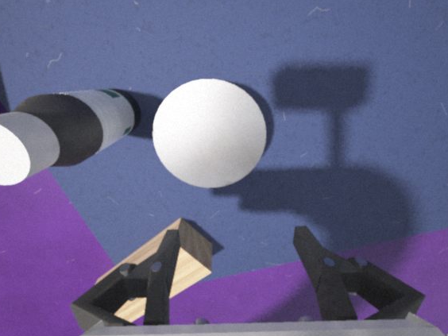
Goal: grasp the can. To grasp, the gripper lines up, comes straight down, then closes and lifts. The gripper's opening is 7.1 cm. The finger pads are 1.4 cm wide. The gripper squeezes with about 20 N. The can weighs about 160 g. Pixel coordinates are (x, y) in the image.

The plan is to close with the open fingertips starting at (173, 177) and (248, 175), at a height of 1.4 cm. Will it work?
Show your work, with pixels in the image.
Way in: clear.
The fingers overlap it by 2.1 cm from their tips.
They meet a corner or a slope.
That's too steep for friction to hold.
Answer: No
